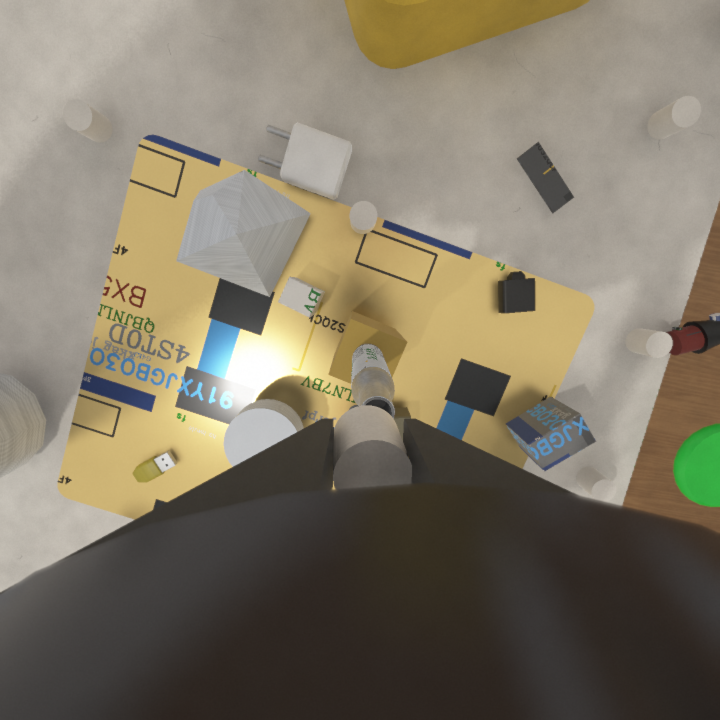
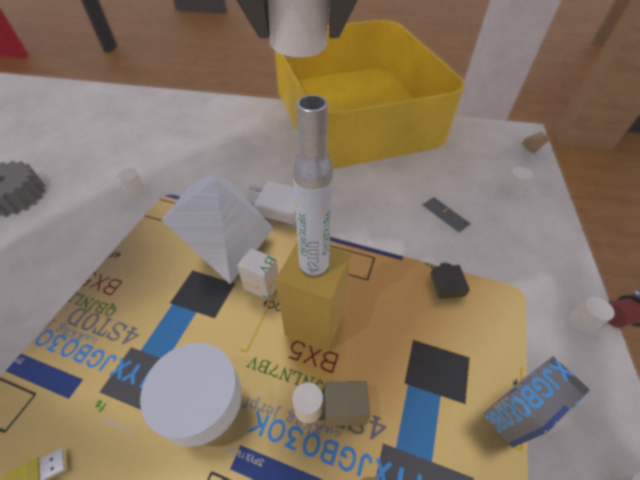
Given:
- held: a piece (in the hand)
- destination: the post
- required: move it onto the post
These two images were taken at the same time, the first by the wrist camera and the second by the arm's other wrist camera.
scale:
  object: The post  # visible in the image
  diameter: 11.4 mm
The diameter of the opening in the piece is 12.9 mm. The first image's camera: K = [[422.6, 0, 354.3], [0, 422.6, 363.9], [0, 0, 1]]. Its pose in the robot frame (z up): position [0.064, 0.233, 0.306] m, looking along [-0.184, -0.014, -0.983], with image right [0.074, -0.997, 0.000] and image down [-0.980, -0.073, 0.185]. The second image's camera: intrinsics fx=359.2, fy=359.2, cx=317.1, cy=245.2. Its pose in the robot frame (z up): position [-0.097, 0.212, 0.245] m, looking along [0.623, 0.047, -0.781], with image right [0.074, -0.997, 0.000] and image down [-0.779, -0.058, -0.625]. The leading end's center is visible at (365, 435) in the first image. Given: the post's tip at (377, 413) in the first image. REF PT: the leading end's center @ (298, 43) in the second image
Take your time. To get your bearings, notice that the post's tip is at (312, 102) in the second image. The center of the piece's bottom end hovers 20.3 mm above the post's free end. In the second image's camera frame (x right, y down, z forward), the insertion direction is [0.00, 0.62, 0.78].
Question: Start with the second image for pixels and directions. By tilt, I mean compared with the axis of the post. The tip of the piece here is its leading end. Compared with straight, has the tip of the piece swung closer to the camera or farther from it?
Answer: farther

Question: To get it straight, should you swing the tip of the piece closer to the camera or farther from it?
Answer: closer

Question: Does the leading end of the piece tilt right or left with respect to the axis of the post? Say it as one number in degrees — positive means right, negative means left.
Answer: -3

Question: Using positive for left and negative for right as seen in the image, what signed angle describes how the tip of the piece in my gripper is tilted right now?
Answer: 3°

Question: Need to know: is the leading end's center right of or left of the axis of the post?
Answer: left

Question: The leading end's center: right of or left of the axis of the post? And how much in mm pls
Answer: left, 4.2 mm

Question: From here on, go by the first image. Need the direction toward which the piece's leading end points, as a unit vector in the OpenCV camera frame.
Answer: [-0.05, -0.25, 0.97]

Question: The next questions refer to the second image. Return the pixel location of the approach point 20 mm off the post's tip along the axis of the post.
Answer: (311, 44)

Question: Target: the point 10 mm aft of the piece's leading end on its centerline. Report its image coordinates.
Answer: (298, 8)

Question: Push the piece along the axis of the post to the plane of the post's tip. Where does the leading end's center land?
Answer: (300, 102)

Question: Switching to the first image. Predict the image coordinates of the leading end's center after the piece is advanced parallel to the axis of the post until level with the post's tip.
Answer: (364, 413)
